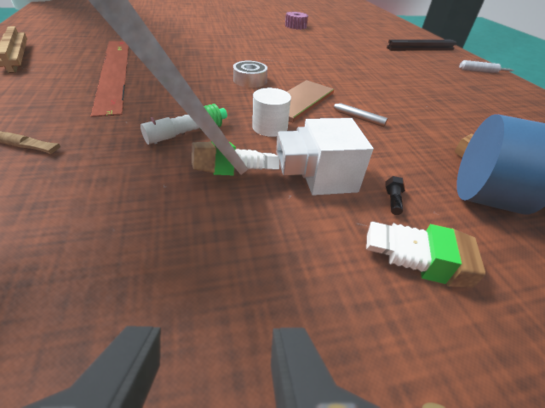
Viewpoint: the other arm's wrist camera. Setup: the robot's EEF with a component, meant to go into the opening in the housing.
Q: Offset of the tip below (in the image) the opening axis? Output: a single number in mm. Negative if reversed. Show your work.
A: Tip at [276, 160], opening at [280, 153]
Gap along the axis ≈ 1.5 mm
Pushed straight in, it lands at [278, 160]
Its miss has a component of 7.7 px down in the image
Scale that way ≈ 1.83 px/mm
Offset = 7.7 / 1.83 = 4.2 mm
Answer: 4.2
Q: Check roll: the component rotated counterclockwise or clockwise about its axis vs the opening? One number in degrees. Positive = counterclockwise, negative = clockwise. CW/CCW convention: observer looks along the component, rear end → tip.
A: 25
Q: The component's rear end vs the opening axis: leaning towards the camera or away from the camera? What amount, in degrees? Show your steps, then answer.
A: If it were straight, the component would be seen about 80° from end-on
It's seen about 72° from end-on
Its rear end leans 80 - 72 = 8° towards the camera, so its tip points away from the camera
Answer: Towards, 8°
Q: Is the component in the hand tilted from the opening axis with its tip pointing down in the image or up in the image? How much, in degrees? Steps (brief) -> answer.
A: Tip at [276, 160]
30 mm back along its center line: [222, 157]
If it were straight, that would be at [222, 163]
The difference has a component of 5.9 px up in the image
At about 1.87 px/mm, that's 5.9 / 1.87 = 3.2 mm
Its rear end leans asin(3.2 / 30) = 6° that way, so its tip points down in the image
Answer: Down, 6°
